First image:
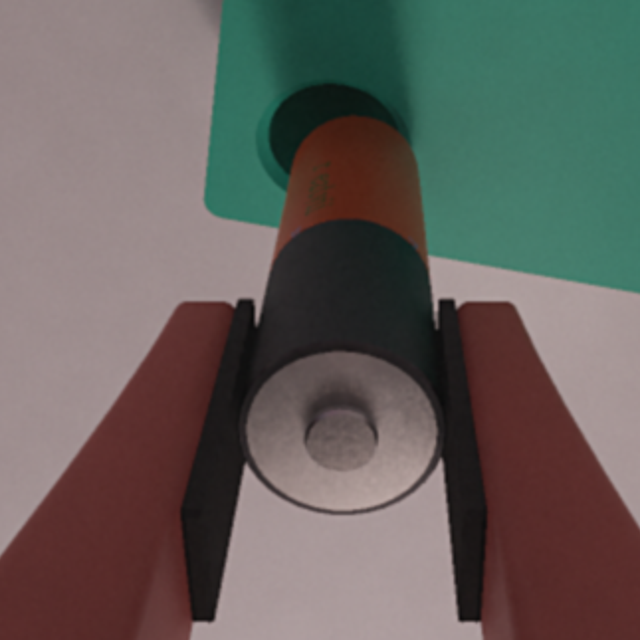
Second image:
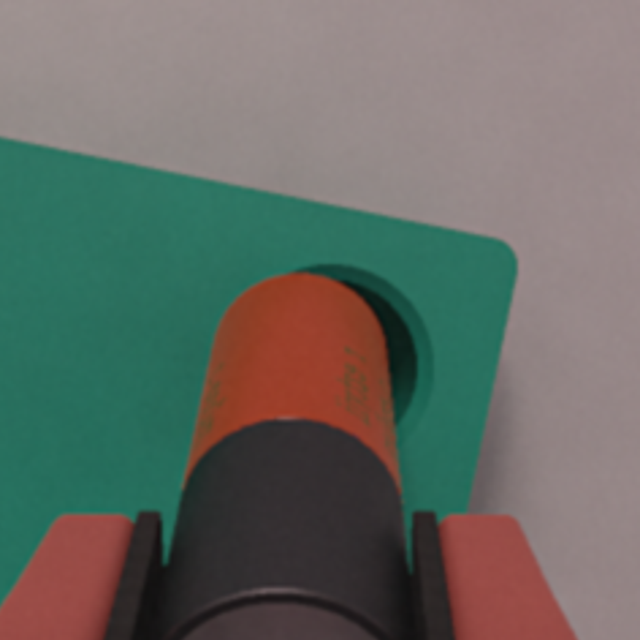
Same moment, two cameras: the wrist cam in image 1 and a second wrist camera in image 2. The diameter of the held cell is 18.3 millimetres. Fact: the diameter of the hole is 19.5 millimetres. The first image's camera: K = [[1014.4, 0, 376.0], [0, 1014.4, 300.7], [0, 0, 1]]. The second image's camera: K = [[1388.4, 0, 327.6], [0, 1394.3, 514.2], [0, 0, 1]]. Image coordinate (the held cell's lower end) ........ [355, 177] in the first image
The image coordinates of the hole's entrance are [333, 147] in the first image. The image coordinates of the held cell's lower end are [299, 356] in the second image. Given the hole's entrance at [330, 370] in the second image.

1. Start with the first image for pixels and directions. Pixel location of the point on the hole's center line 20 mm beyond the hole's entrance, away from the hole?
[321, 236]
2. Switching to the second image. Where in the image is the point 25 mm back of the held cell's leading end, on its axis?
[294, 455]
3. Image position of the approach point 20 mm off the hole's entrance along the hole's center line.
[341, 383]
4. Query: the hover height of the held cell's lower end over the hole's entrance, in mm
4.8
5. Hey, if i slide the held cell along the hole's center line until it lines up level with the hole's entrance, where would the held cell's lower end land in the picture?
[298, 354]
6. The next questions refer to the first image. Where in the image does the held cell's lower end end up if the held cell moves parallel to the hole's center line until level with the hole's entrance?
[357, 157]
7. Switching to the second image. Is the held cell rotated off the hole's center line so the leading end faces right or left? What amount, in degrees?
3° right
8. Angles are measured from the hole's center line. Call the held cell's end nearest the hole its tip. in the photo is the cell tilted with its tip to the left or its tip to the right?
right
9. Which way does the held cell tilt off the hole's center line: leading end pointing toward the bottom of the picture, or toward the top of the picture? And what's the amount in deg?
17° up
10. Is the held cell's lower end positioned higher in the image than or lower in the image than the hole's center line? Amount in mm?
1.7 mm higher
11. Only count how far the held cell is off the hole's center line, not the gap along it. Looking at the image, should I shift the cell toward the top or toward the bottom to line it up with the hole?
Shift it toward the bottom of the image.
